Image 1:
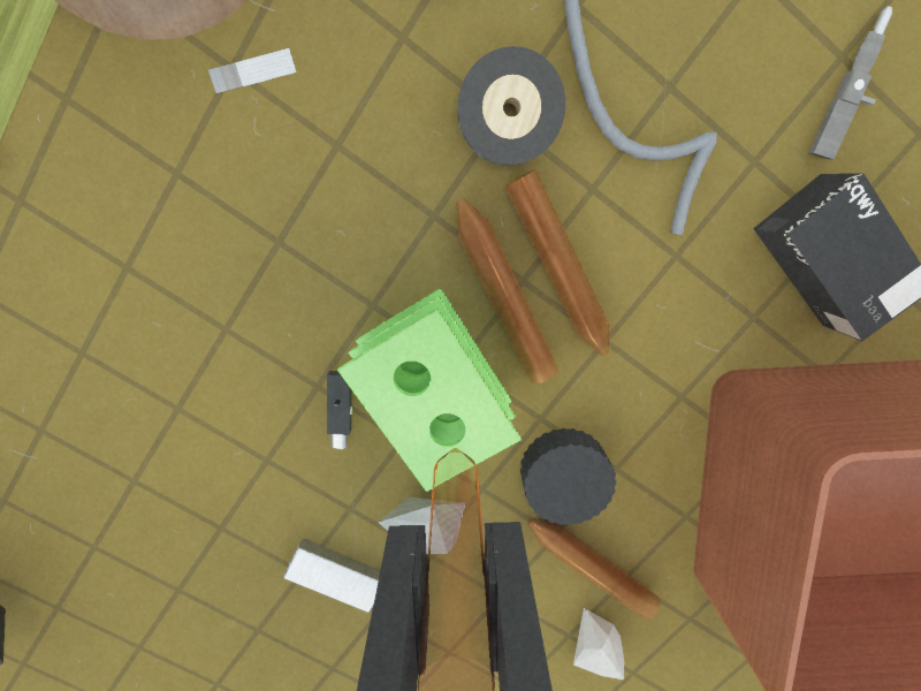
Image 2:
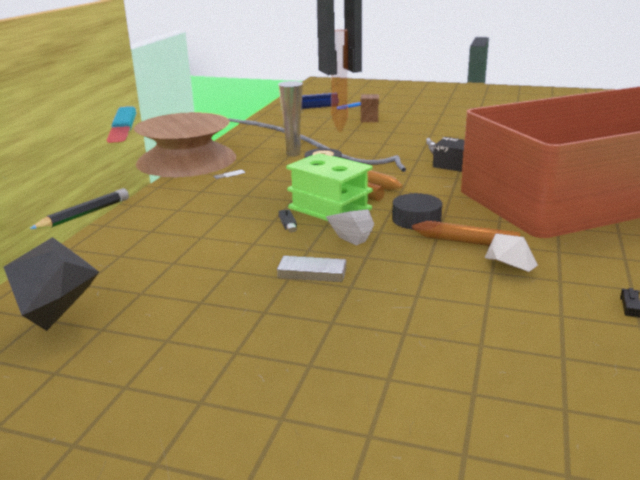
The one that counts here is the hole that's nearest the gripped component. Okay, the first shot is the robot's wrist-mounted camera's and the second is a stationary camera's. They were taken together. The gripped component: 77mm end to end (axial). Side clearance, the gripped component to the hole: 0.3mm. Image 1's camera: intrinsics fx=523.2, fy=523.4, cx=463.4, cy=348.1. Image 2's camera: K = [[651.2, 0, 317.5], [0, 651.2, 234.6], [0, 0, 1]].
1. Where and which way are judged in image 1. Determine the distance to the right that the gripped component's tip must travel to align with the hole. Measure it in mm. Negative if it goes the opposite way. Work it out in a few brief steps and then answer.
Tip at [455, 452], hole at [447, 430]
Gap along the axis ≈ 28.2 mm
Pushed straight in, it lands at [455, 413]
Its miss has a component of 8.0 px to the right
Scale that way ≈ 2.81 px/mm
Offset = 8.0 / 2.81 = 2.8 mm
Answer: -2.8
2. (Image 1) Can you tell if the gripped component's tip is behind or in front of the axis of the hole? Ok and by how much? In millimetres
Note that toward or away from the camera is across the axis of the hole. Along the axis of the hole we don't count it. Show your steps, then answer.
Image 1: tip at [455, 452], hole at [447, 430]
Image 2: tip at [339, 131], hole at [339, 168]
Let g be the gap along the axis, d the offset away from image 1's camera, and s the offset to the right in image 1
s ≈ 2.8 mm
In image 1 it looks 6.6 mm out along the axis: 0.45 g + 0.89 d - 0.01 s = 6.6
In image 2 it looks 29.0 mm out along the axis: 0.94 g - 0.32 d + 0.11 s = 29.0
Solving: g = 28.2 mm, d = -6.8 mm
Answer: In front, 6.8 mm
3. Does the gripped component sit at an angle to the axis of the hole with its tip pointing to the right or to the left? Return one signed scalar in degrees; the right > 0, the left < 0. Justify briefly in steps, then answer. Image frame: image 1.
Tip at [455, 452]
50 mm back along its center line: [456, 568]
If it were straight, that would be at [455, 569]
The difference has a component of 0.7 px to the right
At about 4.73 px/mm, that's 0.7 / 4.73 = 0.1 mm
Its rear end leans asin(0.1 / 50) = 0° that way
Answer: 0
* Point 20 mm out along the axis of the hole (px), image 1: [446, 458]
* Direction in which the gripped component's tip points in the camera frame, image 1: [-0.02, -0.30, 0.95]
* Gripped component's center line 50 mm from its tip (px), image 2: [339, 67]
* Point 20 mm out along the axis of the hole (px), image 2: [339, 144]
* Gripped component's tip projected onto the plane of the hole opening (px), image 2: [340, 165]
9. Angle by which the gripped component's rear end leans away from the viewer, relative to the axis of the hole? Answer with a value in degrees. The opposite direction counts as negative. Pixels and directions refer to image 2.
0
